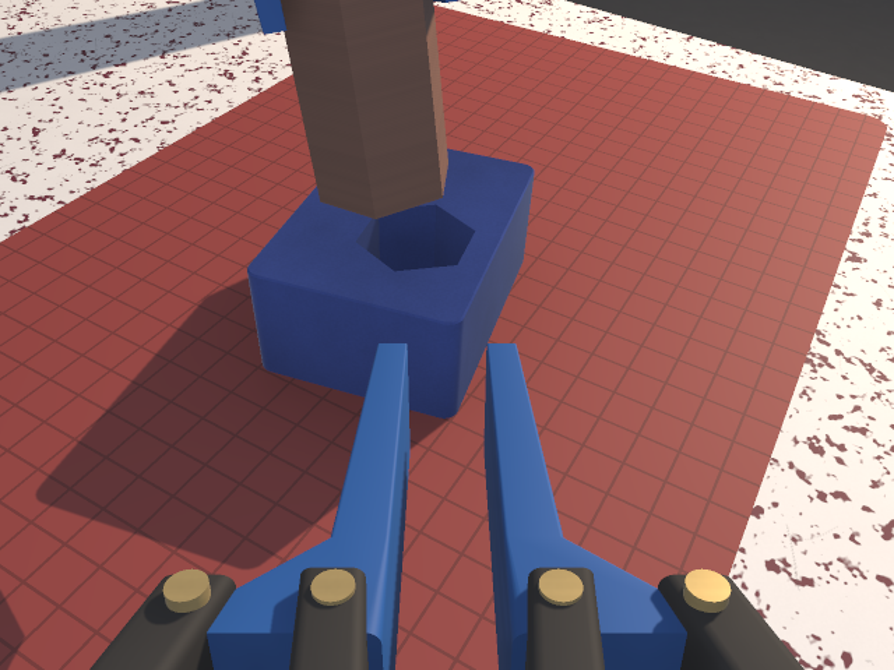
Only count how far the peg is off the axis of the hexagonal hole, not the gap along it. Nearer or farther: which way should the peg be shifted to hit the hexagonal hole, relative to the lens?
Farther
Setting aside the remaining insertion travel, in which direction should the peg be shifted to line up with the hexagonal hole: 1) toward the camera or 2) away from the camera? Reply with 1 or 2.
2
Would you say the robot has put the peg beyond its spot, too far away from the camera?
No
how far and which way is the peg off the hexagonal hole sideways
8.7 mm left
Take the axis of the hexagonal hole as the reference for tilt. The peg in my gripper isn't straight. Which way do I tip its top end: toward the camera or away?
Toward the camera.
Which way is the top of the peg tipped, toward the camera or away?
away
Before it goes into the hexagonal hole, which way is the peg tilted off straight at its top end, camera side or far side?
Far side
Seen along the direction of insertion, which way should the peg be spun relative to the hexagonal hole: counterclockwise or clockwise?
It should be spun clockwise.
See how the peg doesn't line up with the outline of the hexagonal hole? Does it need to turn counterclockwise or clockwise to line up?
clockwise
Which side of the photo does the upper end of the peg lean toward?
The left.
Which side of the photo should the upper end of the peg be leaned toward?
The right.
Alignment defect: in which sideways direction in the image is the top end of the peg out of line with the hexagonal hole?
Left
